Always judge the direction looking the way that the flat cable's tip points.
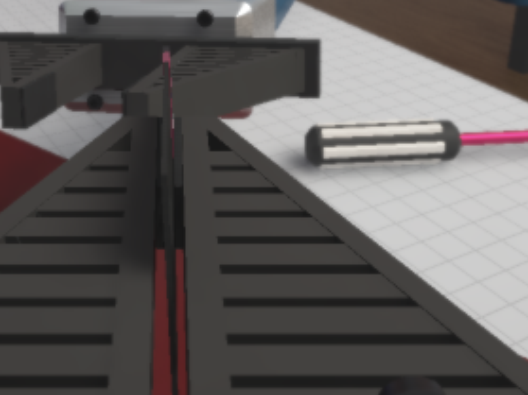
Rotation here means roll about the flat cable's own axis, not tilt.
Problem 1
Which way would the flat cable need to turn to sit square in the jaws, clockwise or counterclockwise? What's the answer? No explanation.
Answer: Clockwise
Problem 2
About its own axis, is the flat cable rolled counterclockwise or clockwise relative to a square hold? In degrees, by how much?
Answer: 3° counterclockwise
